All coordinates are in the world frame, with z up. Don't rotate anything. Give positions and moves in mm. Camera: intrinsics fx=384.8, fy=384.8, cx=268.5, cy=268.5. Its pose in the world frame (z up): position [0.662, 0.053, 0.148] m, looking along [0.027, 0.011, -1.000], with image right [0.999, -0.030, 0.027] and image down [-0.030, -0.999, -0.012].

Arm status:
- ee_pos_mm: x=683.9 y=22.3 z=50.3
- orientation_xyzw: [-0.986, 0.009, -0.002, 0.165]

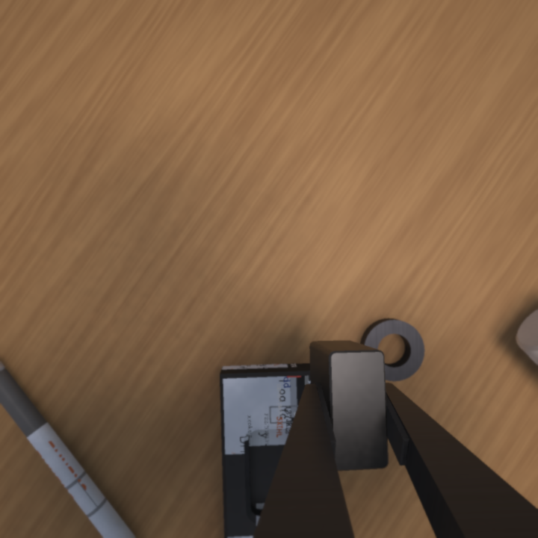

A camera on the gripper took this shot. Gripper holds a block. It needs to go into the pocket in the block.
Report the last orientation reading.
[-0.986, 0.009, -0.002, 0.165]
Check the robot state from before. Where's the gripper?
x=683.9 y=22.3 z=50.3
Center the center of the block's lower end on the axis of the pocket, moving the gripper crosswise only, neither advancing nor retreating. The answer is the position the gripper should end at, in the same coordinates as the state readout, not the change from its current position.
x=666.7 y=-14.8 z=50.3
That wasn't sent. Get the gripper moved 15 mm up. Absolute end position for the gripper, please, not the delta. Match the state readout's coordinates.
x=683.9 y=22.3 z=65.3
